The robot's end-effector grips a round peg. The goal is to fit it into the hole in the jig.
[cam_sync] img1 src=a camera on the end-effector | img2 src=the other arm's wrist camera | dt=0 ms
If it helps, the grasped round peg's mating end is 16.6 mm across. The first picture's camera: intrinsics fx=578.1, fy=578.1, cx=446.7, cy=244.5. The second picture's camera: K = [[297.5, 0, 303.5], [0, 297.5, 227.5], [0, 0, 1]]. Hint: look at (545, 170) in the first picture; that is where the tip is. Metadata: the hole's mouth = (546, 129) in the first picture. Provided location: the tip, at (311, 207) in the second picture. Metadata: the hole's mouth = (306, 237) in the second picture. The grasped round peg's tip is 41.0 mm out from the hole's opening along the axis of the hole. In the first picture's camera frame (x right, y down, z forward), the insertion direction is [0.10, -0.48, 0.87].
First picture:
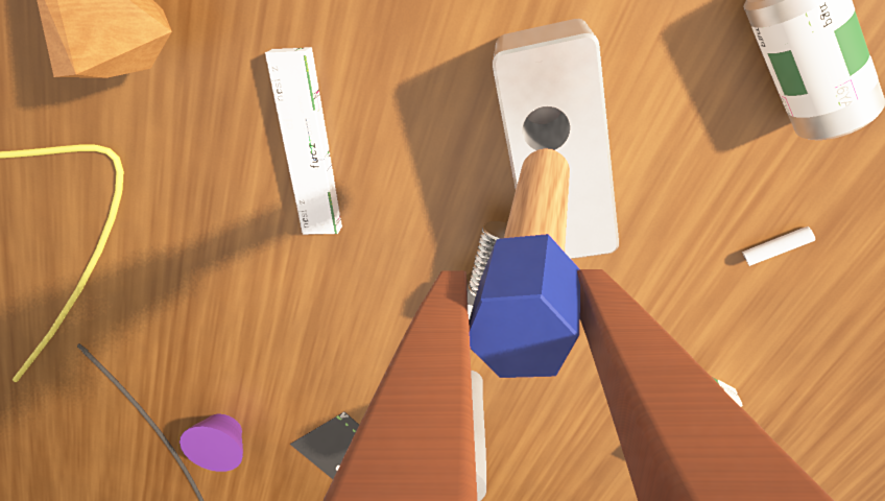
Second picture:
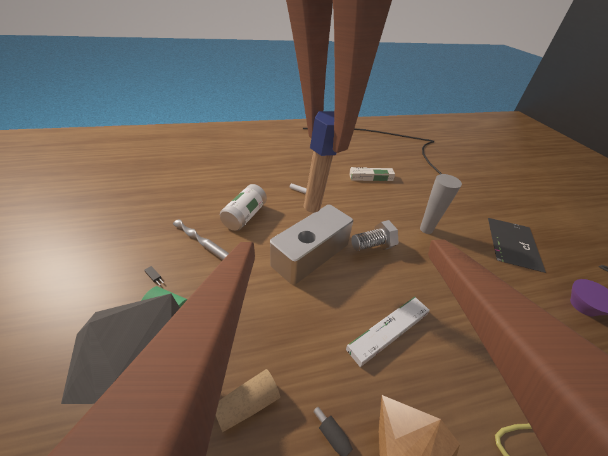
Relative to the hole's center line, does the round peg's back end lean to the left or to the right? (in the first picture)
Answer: left
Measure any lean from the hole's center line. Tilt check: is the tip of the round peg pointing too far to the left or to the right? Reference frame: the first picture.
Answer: right
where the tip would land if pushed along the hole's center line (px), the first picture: (541, 132)
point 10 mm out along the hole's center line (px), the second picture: (307, 230)
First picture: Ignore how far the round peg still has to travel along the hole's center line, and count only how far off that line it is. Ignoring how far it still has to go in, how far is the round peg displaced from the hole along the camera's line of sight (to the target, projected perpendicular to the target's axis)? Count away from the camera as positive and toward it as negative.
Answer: +0.9 mm
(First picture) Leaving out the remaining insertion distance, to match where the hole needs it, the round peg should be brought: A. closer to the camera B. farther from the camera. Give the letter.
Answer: A
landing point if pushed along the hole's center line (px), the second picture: (308, 237)
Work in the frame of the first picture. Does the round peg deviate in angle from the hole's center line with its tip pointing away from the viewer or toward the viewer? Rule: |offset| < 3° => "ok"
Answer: ok
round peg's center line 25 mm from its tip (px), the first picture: (540, 201)
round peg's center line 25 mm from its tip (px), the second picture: (316, 187)
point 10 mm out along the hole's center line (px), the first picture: (547, 137)
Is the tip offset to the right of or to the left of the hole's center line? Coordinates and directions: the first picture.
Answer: left
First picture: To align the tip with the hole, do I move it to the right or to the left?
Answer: right
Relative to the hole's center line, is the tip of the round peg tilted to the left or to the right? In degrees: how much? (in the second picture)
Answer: left, 5°
